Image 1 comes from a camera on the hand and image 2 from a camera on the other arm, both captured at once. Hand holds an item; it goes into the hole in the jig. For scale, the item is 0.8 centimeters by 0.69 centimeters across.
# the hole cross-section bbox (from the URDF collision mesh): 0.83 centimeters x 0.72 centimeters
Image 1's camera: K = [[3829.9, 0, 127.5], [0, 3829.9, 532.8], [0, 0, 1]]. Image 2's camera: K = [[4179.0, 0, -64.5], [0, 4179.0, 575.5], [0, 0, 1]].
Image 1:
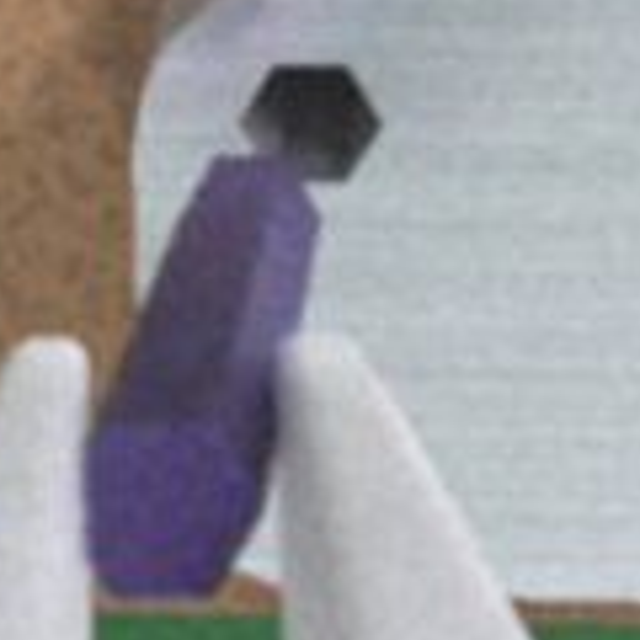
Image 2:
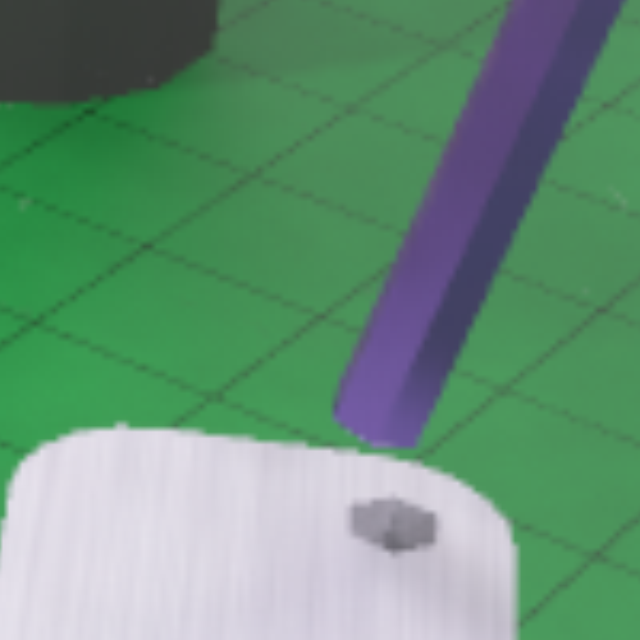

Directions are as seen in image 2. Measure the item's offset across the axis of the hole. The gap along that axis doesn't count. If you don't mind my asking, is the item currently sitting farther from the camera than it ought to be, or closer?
farther
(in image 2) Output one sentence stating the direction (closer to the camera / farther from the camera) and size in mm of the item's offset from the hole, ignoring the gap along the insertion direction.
The item is 2.8 mm farther from the camera.
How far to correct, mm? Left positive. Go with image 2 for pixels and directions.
-2.8 mm
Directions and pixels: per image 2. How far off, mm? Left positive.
2.8 mm
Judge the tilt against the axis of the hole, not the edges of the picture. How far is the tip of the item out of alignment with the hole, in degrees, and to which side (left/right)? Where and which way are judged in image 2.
13 degrees, left
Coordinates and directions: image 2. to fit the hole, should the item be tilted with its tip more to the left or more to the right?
right
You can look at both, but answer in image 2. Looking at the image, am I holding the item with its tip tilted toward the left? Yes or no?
Yes
